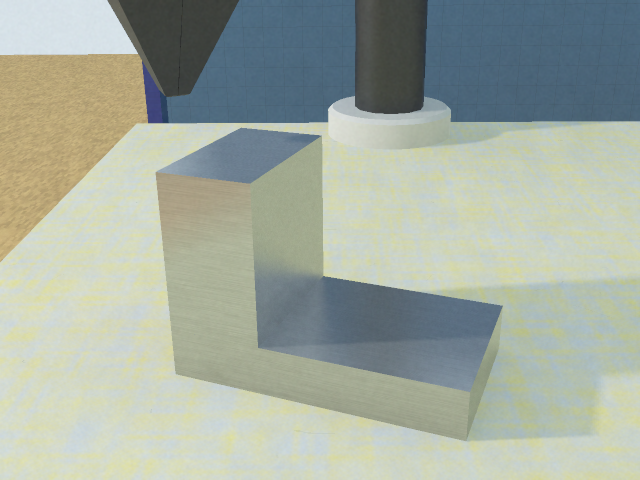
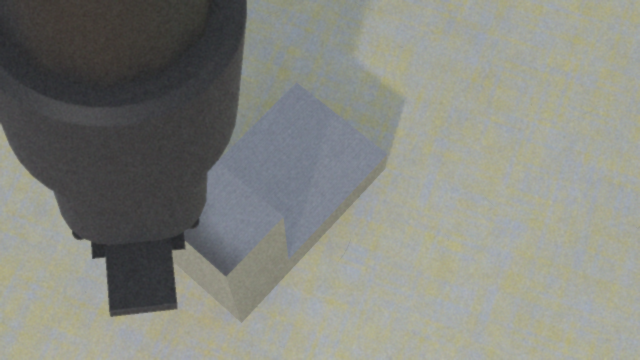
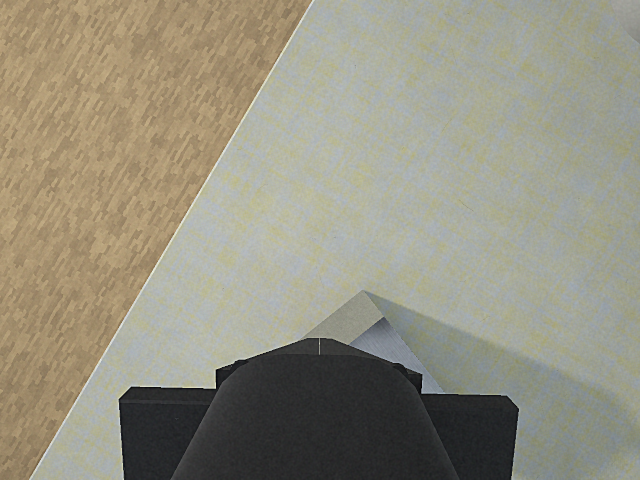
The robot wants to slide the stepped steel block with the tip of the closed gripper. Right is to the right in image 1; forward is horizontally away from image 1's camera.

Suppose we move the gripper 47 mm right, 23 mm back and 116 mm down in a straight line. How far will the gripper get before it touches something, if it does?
About 19 mm
